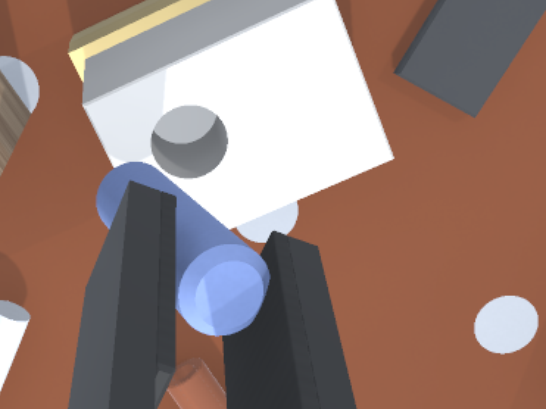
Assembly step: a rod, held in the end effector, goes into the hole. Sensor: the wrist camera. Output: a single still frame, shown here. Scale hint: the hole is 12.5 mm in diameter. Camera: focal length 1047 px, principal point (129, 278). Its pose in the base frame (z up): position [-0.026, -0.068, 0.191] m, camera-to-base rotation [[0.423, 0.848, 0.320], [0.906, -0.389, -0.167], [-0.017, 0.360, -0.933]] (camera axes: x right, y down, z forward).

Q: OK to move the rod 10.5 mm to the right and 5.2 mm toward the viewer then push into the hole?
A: No. Tilt the rod's tail end 15 degrees to the left and 3 degrees away from the viewer, pivoting on its tip. Then make that move, and guide it straight in.
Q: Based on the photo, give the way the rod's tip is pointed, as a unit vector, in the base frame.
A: [-0.12, -0.26, -0.96]
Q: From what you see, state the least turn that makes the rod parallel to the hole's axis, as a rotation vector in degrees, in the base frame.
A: [15, -2, -1]
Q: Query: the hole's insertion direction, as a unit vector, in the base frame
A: [-0.09, 0.00, -1.00]
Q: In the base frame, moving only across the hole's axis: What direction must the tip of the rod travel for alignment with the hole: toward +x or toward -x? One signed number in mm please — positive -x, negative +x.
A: +2.0
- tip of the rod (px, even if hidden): (130, 195)
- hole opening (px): (189, 142)
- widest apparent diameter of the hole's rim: 77 px
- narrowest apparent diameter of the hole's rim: 73 px
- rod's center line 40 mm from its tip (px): (217, 283)
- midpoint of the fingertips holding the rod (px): (199, 265)
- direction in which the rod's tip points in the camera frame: [-0.27, -0.34, 0.90]
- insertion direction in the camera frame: [-0.02, -0.44, 0.90]
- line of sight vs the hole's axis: 19 degrees
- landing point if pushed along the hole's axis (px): (129, 181)
